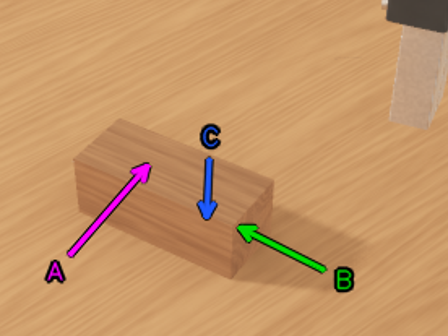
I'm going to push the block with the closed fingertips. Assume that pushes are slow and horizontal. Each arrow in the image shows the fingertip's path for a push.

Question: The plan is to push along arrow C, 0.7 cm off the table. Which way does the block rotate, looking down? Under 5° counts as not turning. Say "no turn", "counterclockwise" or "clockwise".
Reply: clockwise
